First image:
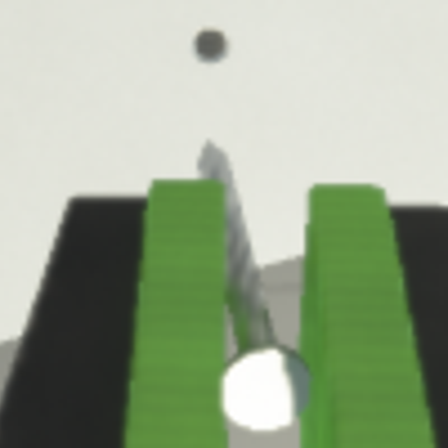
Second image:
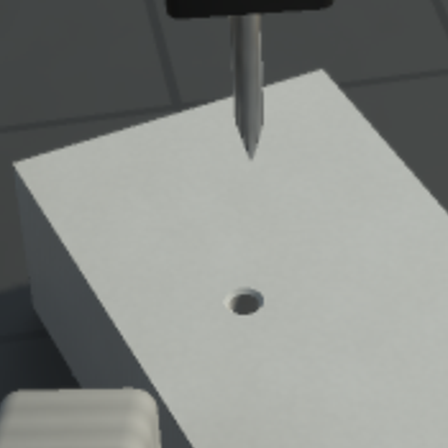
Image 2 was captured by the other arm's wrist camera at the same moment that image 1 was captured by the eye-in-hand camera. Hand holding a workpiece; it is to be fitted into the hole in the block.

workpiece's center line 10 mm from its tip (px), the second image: (246, 51)
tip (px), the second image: (251, 158)
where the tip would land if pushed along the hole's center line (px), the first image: (210, 57)
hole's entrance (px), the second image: (244, 301)
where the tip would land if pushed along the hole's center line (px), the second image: (257, 299)
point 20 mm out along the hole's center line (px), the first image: (207, 153)
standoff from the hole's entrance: 15.8 mm
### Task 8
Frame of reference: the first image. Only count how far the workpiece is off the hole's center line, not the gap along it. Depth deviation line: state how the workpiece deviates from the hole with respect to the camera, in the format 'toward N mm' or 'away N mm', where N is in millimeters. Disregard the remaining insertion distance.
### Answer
away 1.1 mm
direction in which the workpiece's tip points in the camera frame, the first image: [-0.09, -0.42, 0.90]
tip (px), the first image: (208, 141)
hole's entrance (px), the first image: (209, 44)
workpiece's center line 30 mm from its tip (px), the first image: (262, 370)
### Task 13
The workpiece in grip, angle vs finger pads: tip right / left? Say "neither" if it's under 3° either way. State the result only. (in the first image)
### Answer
left
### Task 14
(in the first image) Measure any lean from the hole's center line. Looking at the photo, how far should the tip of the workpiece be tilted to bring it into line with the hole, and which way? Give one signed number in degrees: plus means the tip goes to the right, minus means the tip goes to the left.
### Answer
7°
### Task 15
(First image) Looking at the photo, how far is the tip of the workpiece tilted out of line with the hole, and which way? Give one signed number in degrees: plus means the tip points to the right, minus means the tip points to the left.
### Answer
-7°
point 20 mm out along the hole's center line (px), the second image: (236, 119)
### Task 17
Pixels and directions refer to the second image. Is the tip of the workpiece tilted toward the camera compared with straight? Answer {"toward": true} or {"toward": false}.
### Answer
{"toward": true}
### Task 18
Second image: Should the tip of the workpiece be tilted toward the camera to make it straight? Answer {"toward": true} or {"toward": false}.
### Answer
{"toward": false}
